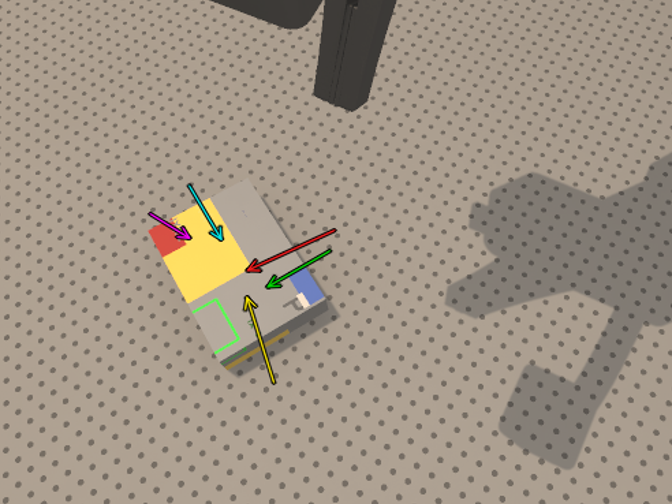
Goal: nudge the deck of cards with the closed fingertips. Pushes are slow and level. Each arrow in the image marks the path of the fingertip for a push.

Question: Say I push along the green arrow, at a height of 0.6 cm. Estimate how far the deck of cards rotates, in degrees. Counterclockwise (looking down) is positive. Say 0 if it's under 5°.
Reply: -17
